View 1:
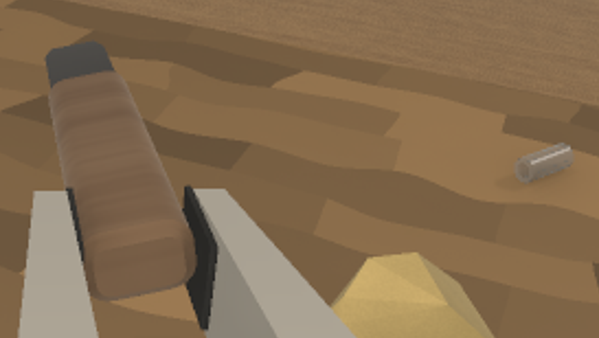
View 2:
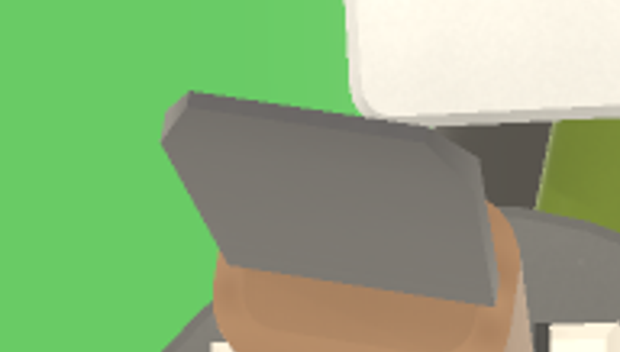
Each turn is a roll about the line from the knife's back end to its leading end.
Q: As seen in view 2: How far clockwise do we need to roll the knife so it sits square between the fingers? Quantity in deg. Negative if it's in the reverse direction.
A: -12
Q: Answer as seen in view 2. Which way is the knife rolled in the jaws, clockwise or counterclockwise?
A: Clockwise
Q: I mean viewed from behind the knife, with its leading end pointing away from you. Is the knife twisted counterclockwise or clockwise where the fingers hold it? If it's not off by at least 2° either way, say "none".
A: Counterclockwise
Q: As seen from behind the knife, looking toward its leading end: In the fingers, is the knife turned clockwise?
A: No
